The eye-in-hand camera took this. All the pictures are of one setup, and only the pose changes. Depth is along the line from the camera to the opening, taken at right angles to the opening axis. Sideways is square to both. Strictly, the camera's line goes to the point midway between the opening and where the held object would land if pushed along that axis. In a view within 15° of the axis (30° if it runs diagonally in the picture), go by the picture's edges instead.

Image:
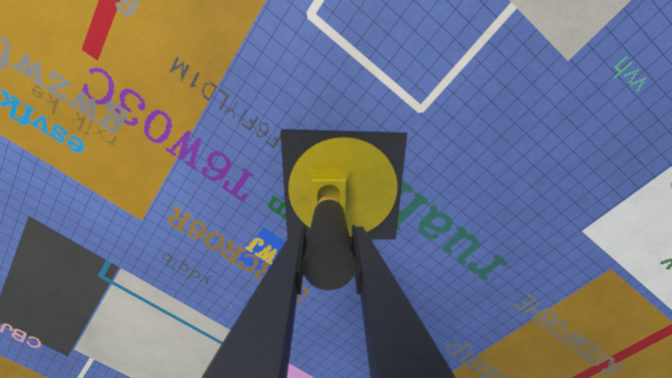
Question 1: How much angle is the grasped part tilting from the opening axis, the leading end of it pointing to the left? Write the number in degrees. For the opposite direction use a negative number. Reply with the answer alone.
0
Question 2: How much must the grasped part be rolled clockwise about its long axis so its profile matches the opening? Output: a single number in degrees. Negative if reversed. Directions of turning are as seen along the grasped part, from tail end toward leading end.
0
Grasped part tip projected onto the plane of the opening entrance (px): x=329, y=199
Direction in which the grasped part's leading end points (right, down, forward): [-0.02, -0.42, 0.91]

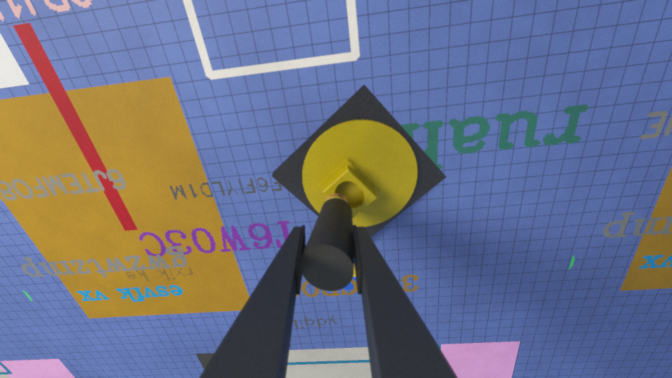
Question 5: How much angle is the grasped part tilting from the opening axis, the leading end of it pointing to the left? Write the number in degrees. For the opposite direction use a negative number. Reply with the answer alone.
-7
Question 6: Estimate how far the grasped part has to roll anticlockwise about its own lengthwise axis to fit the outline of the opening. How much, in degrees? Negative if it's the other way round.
30
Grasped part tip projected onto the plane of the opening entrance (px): x=337, y=201
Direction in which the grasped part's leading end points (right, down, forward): [0.10, -0.46, 0.88]

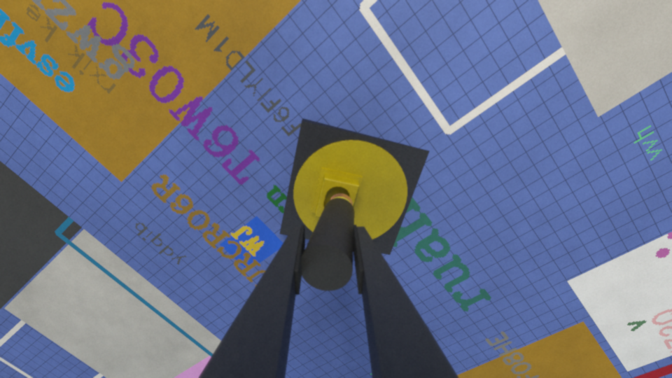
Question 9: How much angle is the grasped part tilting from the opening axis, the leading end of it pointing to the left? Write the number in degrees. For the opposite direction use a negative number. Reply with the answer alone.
-9
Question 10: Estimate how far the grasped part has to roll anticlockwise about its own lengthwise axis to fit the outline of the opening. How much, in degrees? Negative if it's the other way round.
-3
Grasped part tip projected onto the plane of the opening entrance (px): x=340, y=203
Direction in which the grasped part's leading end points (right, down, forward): [0.13, -0.47, 0.88]

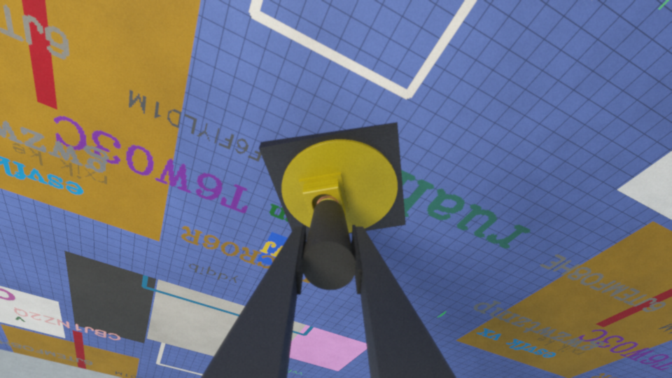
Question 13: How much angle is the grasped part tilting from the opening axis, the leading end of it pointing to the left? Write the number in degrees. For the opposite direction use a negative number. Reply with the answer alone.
0
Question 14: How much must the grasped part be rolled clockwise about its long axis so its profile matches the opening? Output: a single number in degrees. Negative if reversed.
3
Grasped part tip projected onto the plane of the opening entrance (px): x=329, y=206
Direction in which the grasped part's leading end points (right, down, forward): [-0.02, -0.42, 0.91]

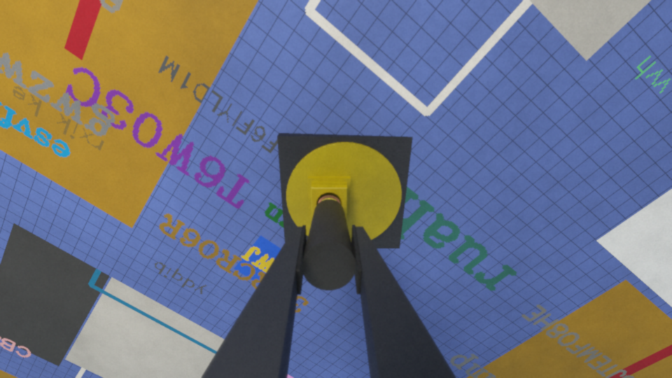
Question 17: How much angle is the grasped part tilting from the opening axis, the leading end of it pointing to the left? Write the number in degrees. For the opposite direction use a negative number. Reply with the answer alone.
0
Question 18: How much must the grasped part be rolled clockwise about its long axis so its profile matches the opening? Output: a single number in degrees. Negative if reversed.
0
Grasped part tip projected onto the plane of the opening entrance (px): x=329, y=208
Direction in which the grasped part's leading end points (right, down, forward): [-0.02, -0.42, 0.91]

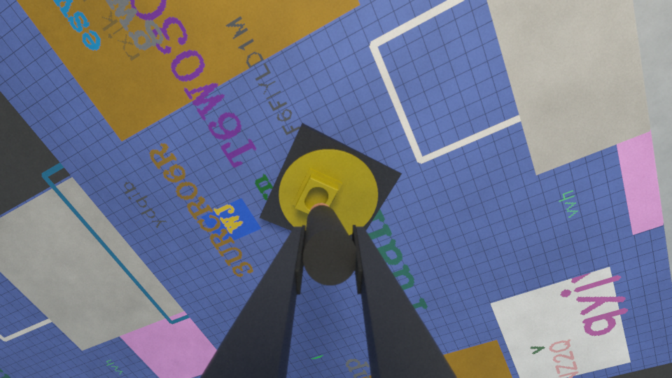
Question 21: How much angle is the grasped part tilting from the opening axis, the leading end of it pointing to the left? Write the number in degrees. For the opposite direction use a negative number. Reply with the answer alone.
5
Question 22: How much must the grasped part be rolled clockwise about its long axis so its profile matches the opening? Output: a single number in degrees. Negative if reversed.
37
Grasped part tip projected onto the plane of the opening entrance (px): x=322, y=195
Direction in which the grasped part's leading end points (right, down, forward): [-0.12, -0.24, 0.96]

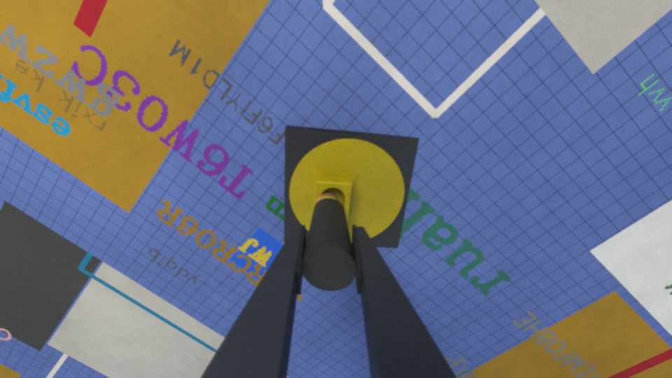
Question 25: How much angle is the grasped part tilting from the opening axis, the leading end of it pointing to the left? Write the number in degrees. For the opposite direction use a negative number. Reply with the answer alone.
0
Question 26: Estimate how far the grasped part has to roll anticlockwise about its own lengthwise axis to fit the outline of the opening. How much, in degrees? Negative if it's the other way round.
-25
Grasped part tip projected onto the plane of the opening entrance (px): x=329, y=204
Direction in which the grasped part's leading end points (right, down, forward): [-0.01, -0.47, 0.88]

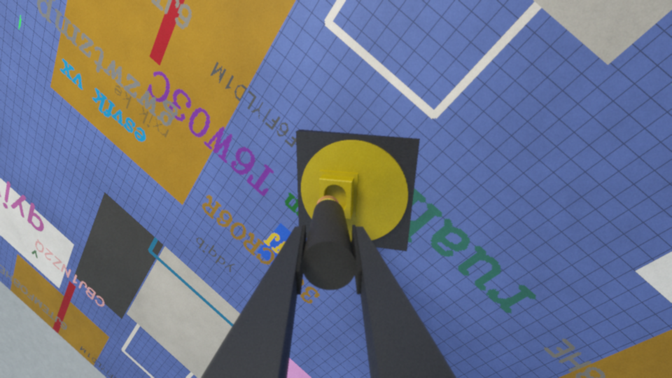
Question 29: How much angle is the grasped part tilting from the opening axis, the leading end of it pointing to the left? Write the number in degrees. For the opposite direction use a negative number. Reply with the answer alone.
14
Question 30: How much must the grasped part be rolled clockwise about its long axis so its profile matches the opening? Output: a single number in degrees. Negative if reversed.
14
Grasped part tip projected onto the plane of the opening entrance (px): x=334, y=198
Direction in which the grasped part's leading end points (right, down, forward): [-0.02, -0.42, 0.91]
